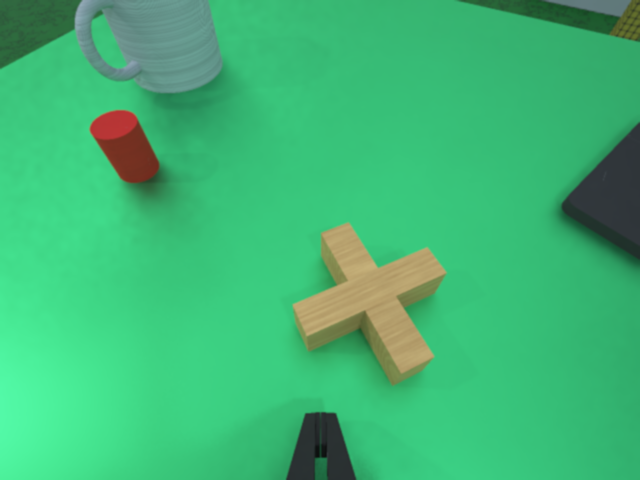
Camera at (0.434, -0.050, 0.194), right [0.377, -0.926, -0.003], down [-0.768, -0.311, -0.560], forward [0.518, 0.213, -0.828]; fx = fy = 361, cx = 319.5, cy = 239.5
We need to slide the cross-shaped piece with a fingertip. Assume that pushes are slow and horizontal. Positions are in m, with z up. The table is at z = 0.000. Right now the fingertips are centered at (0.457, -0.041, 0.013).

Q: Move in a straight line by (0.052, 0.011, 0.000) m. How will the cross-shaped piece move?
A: It slides, and turns clockwise by about 15° (seen from above).

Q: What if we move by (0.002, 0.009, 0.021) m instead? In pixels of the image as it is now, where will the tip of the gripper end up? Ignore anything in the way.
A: (301, 395)
